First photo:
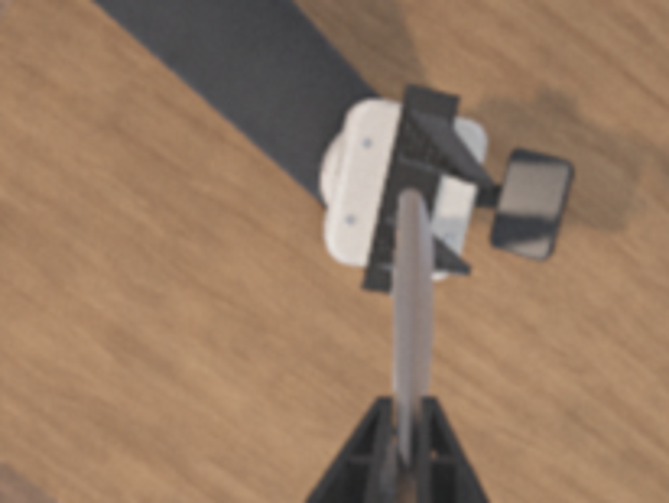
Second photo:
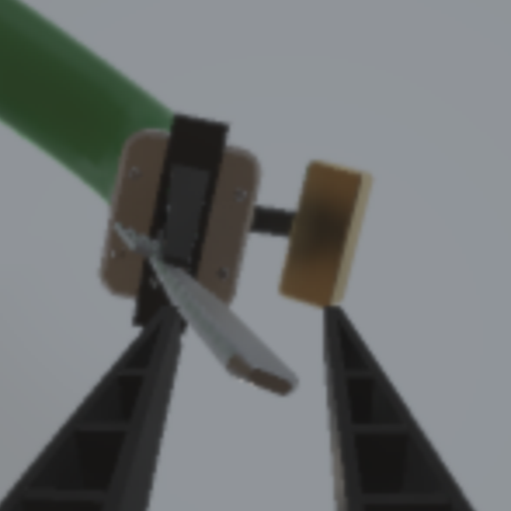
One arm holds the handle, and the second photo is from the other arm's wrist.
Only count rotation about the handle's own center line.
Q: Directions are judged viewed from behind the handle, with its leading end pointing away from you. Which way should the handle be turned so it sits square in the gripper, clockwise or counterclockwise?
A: Clockwise
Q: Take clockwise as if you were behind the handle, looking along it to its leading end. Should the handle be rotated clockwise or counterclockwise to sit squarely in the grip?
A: Clockwise
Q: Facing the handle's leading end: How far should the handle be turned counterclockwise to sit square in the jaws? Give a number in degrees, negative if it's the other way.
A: 16
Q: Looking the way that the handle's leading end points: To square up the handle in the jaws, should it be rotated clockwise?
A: Yes
